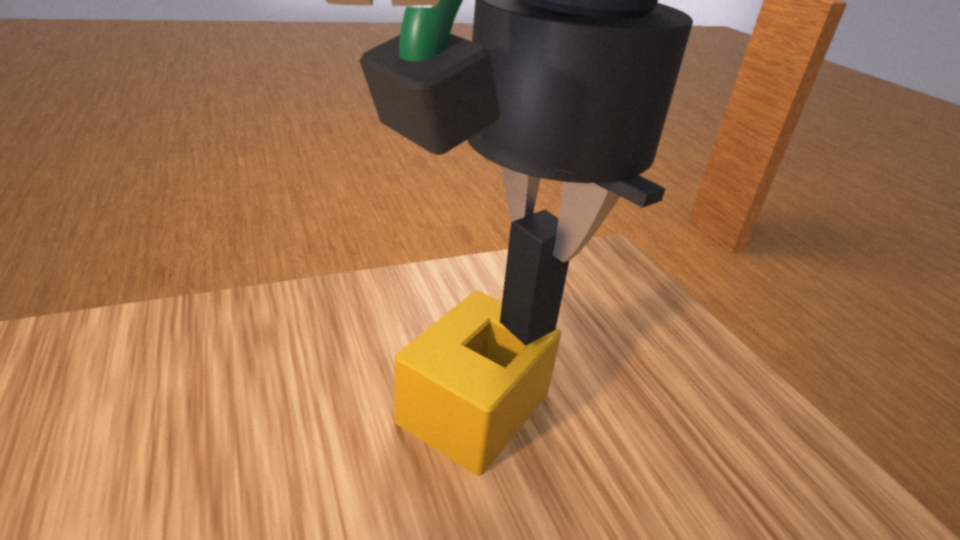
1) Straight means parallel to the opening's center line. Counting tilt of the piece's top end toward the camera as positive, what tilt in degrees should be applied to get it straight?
-3°
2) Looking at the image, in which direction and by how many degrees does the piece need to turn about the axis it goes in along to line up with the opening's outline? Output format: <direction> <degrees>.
counterclockwise 18
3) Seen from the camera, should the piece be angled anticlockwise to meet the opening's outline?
Yes
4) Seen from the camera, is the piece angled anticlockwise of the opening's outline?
No
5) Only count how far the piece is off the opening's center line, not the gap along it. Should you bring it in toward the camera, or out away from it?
In toward the camera
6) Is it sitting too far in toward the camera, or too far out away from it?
Too far out away from it
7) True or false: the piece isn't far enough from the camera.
False
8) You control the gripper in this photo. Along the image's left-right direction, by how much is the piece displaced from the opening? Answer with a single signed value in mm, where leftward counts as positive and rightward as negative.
-14.3 mm
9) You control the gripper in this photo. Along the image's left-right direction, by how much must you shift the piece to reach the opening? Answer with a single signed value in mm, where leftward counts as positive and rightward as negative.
+14.3 mm
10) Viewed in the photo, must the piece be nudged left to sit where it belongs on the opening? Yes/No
Yes
